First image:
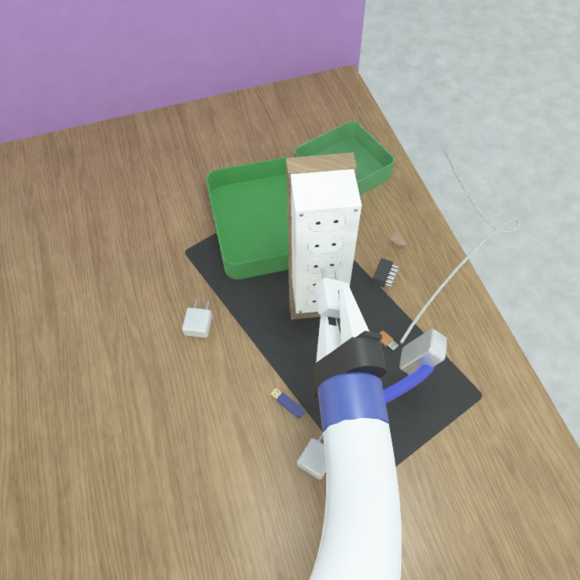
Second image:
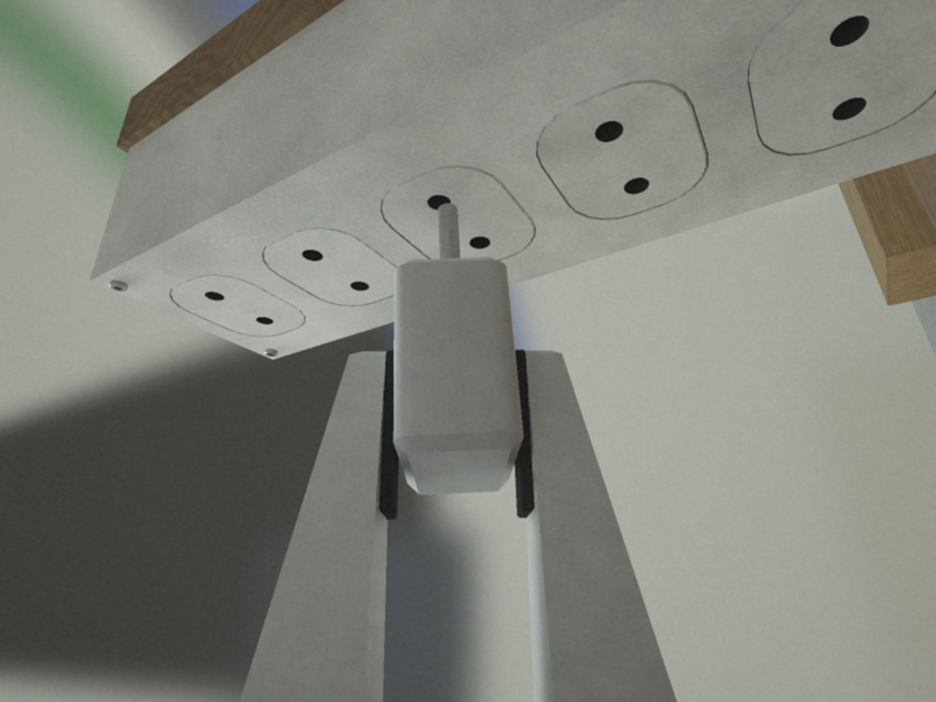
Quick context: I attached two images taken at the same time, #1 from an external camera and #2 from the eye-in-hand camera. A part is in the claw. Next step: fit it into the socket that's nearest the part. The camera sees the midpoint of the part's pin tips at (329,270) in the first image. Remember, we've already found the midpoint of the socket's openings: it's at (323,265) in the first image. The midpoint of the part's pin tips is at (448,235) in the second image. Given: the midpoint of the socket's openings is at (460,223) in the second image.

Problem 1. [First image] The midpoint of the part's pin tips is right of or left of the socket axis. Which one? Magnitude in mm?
5.4 mm right
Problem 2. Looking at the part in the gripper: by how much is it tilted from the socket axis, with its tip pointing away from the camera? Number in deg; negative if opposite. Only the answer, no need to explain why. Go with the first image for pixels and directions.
-3
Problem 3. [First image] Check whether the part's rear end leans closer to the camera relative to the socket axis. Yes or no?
no
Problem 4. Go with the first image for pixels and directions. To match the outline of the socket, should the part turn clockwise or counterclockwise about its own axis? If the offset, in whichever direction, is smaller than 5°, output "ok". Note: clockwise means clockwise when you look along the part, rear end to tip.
counterclockwise
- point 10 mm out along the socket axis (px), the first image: (325,272)
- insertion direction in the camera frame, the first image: [-0.10, -0.85, 0.52]
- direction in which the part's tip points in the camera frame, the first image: [-0.10, -0.87, 0.48]
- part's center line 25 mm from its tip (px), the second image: (452,328)
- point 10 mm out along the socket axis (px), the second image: (460,257)
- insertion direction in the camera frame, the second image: [-0.01, -0.91, 0.41]
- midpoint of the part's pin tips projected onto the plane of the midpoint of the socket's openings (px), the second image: (448,212)
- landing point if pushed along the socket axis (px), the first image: (328,265)
